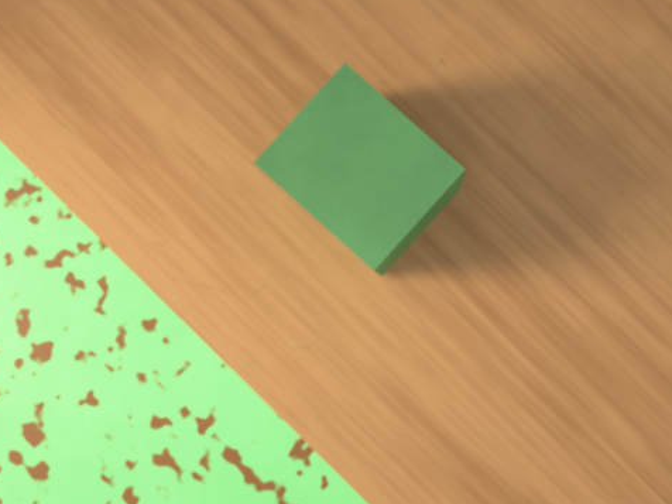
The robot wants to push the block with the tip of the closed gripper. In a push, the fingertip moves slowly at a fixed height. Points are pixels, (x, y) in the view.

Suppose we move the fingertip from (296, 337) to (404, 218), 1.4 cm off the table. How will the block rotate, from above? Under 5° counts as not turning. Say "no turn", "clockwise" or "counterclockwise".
counterclockwise
